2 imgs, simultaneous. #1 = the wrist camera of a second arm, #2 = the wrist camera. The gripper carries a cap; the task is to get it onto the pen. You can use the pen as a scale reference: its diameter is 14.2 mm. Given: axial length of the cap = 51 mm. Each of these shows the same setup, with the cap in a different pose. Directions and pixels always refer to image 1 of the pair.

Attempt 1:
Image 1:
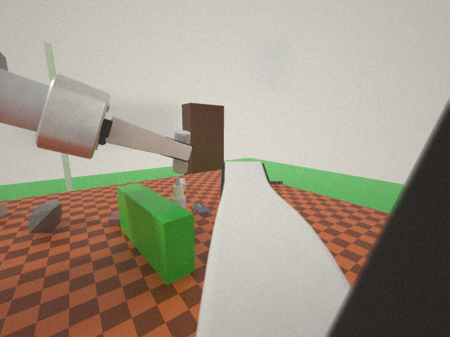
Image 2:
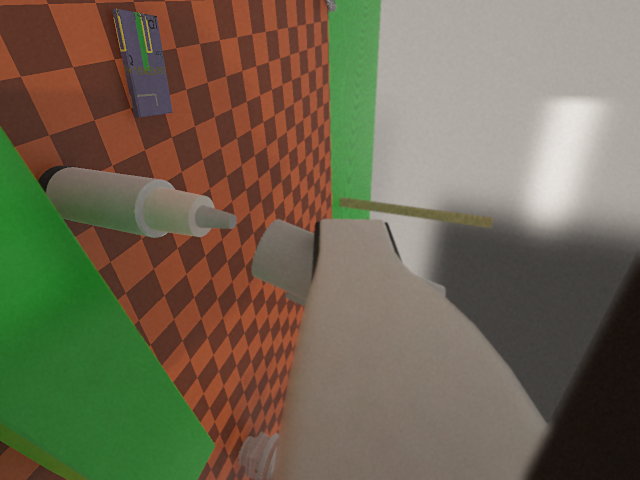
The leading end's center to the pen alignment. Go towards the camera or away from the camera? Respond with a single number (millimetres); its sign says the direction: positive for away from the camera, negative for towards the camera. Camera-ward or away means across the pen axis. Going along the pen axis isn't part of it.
6.8
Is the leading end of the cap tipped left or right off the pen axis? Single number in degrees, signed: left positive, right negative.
5
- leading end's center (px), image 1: (179, 170)
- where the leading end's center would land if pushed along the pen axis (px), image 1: (180, 178)
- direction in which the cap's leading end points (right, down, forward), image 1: [-0.15, 0.91, 0.40]
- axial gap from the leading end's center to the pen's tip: 10.4 mm

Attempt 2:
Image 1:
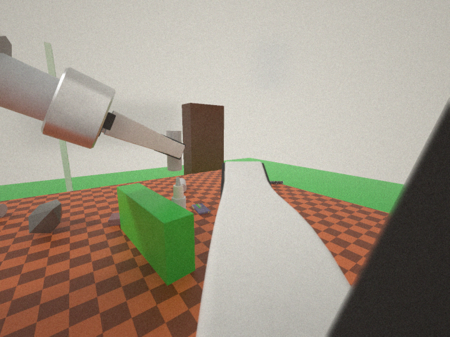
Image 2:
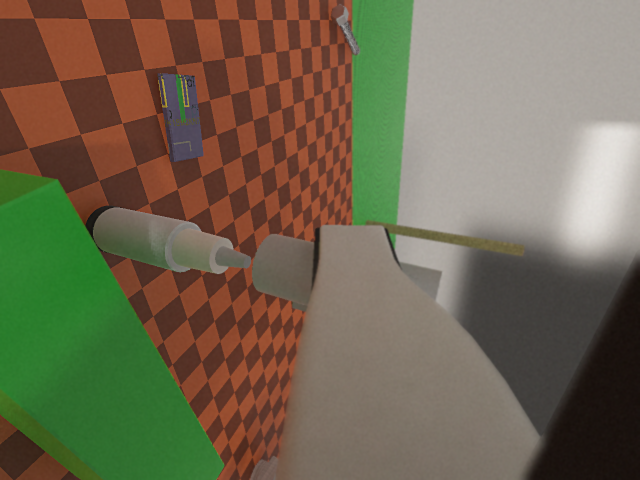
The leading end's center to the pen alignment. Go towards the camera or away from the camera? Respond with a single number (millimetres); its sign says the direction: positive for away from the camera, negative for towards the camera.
-2.6
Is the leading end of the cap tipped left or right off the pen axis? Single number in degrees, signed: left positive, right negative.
1
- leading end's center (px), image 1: (174, 169)
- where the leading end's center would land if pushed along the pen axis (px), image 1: (175, 177)
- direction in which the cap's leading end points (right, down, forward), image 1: [-0.03, 0.98, 0.22]
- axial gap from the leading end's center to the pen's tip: 10.2 mm

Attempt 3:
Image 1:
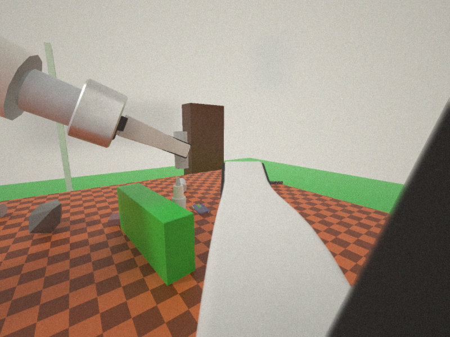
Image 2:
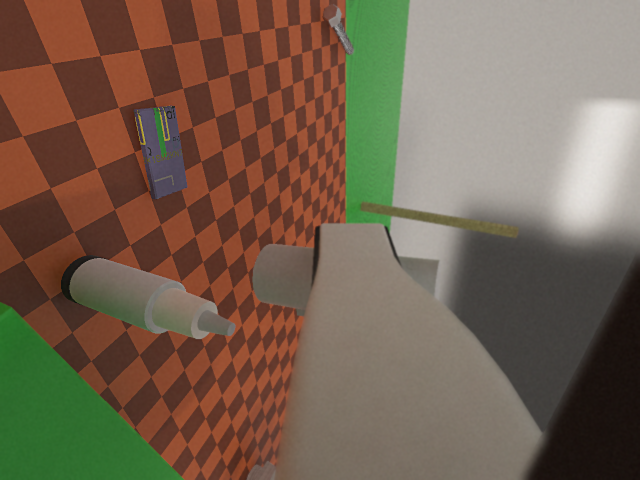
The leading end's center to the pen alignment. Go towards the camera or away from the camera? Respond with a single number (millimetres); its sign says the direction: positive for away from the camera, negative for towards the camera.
-19.9
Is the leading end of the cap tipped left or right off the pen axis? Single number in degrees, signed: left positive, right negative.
-1
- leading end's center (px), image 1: (181, 168)
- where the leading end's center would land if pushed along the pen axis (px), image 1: (182, 174)
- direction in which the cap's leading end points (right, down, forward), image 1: [0.03, 1.00, 0.08]
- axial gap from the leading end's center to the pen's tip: 8.3 mm

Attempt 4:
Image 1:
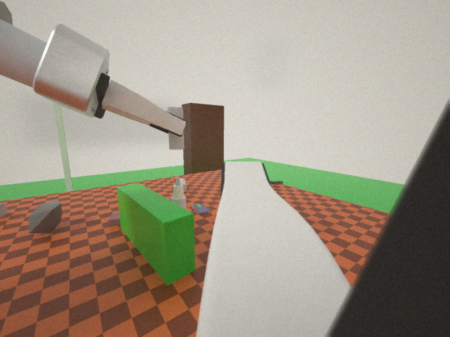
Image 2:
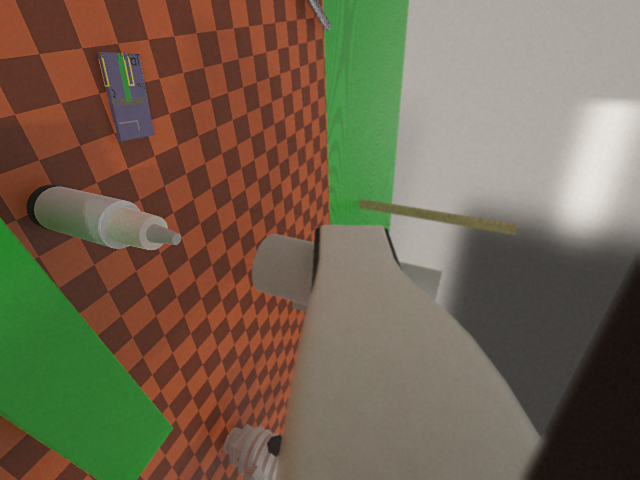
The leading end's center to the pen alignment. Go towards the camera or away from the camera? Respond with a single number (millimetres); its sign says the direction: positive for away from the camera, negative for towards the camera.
0.0
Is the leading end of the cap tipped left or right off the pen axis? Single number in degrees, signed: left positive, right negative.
0
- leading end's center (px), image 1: (176, 149)
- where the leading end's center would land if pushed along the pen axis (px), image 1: (177, 177)
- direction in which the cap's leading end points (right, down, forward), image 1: [-0.01, 0.98, 0.20]
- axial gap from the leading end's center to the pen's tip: 37.9 mm
